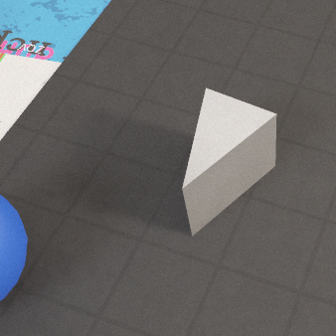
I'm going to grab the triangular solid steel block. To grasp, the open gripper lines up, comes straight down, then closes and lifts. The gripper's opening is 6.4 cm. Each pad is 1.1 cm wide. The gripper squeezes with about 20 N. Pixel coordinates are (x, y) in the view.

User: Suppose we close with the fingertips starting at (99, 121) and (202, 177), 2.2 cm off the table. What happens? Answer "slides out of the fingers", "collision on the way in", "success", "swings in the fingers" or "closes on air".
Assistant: collision on the way in
